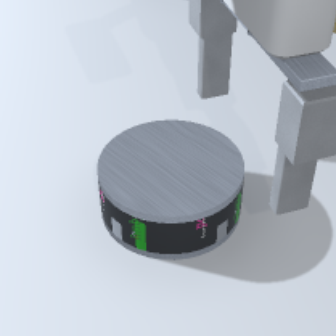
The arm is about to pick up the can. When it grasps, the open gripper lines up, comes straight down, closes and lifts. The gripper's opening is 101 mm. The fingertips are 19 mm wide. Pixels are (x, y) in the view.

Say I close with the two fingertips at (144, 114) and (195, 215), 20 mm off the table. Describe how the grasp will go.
A finger hits the can on the way in.
